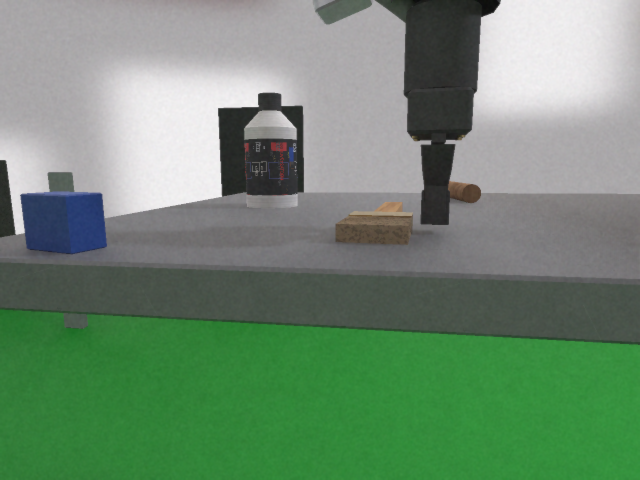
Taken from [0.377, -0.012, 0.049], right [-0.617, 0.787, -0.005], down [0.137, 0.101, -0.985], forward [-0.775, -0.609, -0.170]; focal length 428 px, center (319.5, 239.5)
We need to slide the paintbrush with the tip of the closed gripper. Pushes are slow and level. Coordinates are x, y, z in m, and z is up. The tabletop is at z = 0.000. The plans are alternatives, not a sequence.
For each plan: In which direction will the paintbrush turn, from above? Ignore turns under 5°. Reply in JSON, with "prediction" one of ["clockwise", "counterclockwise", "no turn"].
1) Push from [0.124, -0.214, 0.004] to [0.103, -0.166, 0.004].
{"prediction": "counterclockwise"}
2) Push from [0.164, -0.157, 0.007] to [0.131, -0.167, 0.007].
{"prediction": "no turn"}
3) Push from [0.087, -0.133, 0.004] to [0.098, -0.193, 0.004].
{"prediction": "clockwise"}
